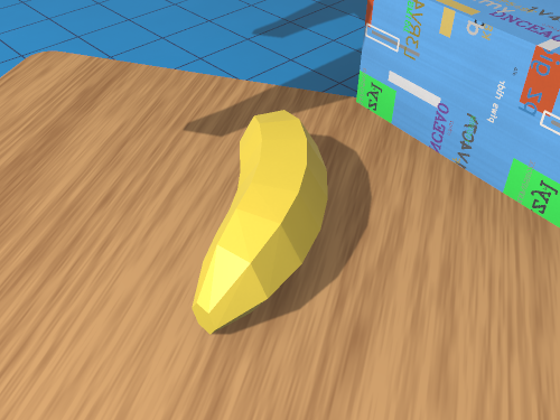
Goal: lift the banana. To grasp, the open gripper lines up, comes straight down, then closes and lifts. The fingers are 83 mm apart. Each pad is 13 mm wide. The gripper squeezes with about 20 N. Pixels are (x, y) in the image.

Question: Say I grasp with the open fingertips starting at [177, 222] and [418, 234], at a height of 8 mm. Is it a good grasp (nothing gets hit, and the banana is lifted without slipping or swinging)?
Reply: Yes.
